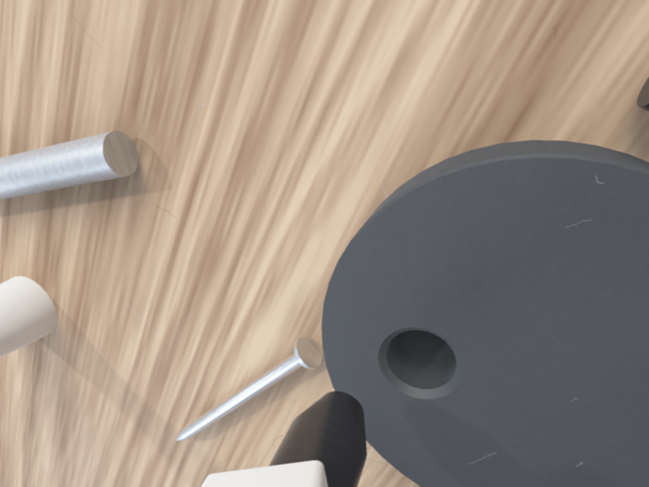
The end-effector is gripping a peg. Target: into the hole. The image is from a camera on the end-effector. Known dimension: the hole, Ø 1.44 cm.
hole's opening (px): (419, 364)
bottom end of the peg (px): (341, 409)
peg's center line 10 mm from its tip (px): (324, 451)
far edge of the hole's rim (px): (409, 390)
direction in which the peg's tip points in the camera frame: [0.33, -0.39, 0.86]
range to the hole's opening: 10.1 cm

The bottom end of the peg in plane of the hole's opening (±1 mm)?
no
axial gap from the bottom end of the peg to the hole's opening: 14.9 mm
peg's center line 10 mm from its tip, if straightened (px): (324, 449)
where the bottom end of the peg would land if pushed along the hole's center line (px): (362, 363)

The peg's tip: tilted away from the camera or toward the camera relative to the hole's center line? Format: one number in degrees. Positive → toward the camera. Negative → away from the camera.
+2

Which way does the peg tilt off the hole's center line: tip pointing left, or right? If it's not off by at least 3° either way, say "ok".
ok

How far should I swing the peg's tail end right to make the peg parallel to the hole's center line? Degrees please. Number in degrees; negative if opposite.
-1

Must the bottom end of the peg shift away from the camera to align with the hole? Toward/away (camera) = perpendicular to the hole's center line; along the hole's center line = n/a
no
